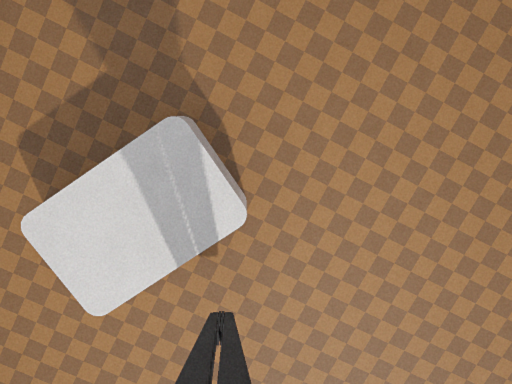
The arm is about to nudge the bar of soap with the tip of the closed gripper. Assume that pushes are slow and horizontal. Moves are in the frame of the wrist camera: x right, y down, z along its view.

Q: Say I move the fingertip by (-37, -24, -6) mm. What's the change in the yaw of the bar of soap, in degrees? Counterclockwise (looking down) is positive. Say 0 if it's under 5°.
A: -18

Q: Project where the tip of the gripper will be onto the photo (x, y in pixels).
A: (132, 264)

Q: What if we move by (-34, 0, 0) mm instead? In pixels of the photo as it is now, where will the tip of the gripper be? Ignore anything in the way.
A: (145, 317)
